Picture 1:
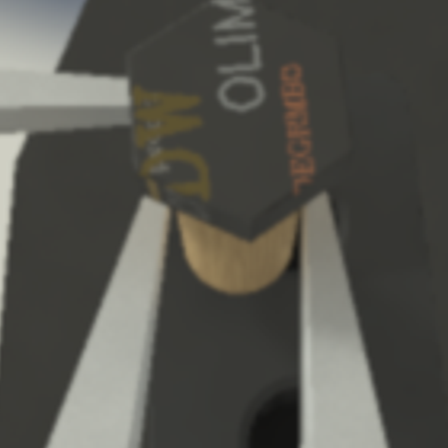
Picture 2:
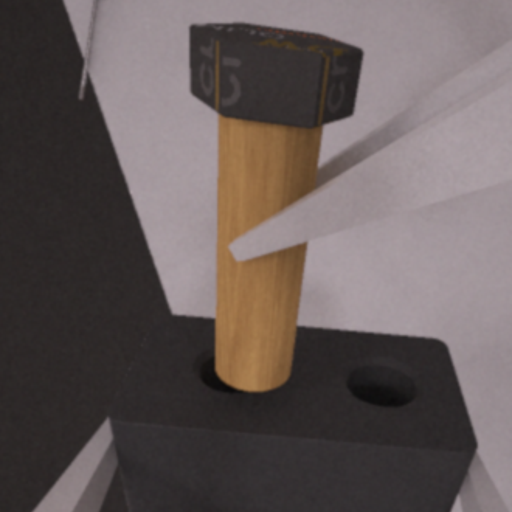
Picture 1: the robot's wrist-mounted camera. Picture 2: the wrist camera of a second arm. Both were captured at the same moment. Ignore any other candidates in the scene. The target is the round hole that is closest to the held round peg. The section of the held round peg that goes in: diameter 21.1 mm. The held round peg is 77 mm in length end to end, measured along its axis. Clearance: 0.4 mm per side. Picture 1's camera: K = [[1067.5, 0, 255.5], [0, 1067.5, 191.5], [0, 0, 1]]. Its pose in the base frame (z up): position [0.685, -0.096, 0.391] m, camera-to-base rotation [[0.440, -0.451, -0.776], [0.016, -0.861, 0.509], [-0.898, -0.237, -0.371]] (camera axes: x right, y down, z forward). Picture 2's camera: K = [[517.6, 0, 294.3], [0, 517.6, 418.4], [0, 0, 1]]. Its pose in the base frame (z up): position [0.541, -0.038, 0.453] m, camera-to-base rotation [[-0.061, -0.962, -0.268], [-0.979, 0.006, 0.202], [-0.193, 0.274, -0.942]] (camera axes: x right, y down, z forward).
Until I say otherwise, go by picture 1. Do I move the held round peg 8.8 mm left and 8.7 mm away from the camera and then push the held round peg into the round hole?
Not yet. That move goes the wrong way. Swing the held round peg's rear end 3° away from the camera, pivoting on its leading end. Move the held round peg 8.8 mm right and 8.7 mm away from the camera. Then guide it straight in.
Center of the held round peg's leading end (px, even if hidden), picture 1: (238, 242)
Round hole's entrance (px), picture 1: (286, 217)
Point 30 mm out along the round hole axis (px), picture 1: (297, 166)
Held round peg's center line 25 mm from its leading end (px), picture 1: (238, 208)
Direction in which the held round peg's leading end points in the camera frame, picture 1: [-0.02, 0.28, 0.96]
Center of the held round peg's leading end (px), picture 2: (252, 371)
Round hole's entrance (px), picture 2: (235, 367)
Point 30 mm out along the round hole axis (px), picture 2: (234, 275)
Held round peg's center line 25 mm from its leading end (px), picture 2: (258, 292)
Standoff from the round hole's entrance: 6.4 mm
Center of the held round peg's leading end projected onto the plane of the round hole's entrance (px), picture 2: (252, 389)
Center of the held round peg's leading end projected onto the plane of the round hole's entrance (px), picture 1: (237, 250)

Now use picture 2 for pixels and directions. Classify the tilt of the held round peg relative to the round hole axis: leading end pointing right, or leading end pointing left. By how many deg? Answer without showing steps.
2° left
